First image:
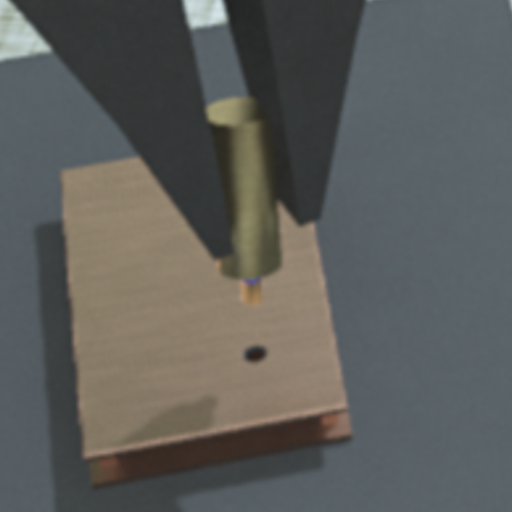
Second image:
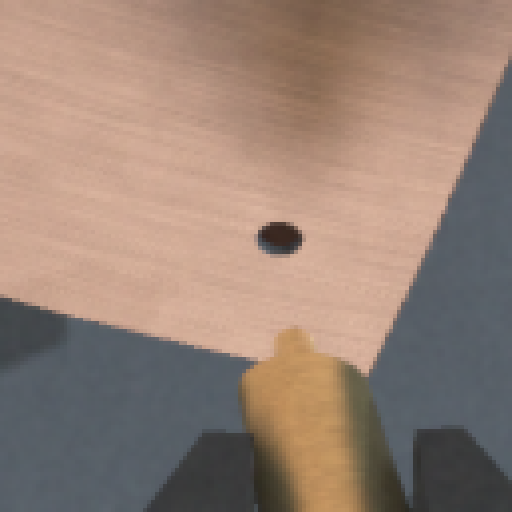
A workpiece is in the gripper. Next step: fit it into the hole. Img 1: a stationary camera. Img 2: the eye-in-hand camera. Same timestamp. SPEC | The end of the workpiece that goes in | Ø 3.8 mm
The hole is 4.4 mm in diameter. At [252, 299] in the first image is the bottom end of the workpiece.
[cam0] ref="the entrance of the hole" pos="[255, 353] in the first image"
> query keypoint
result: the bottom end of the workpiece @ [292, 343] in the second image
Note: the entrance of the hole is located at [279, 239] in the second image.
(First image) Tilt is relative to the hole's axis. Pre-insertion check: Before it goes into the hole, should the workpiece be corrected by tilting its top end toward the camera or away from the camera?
Its top end should be tilted 7.9° toward the camera.

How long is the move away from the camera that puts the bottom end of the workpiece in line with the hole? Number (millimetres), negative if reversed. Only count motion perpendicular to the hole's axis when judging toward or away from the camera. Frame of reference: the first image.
+0.8

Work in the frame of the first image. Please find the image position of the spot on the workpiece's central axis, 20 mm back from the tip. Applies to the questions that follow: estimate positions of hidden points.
[245, 209]

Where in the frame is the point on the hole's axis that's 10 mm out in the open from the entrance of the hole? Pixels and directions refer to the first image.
[247, 316]

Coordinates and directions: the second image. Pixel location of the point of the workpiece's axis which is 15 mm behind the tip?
[317, 443]

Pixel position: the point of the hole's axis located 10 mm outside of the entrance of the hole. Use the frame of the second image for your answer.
[278, 302]

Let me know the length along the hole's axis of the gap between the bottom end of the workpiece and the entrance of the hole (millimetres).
14.7

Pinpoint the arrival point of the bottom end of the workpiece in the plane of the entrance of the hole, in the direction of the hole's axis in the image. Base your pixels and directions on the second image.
[292, 248]

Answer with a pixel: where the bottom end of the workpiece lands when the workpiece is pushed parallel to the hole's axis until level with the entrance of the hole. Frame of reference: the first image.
[264, 355]
